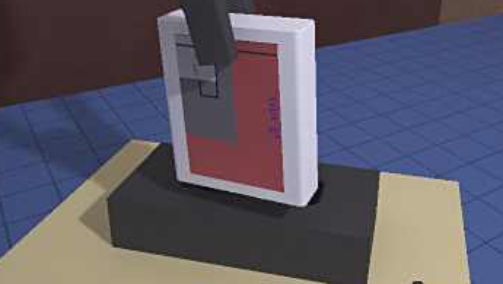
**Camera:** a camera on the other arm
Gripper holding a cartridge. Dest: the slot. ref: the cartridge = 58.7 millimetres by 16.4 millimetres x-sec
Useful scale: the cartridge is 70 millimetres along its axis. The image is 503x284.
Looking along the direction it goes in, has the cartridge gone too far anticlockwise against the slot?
No
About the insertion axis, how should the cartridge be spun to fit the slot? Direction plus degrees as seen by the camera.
CCW 10°
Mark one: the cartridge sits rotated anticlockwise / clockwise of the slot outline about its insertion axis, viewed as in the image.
clockwise
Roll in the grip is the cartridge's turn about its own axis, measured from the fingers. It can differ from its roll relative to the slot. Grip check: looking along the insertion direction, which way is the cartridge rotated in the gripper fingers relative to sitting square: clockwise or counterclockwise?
Clockwise
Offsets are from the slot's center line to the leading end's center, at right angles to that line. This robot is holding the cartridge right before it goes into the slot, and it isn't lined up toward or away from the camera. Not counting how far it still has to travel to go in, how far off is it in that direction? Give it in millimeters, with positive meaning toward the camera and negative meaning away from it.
+17.5 mm
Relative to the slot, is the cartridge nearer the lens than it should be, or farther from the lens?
Nearer
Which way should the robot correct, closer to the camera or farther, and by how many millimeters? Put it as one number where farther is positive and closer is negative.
+17.5 mm
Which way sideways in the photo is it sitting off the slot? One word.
left
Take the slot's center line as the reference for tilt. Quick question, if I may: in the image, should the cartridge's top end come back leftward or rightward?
It should come back 3° rightward.
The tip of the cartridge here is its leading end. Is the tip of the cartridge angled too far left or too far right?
Too far right
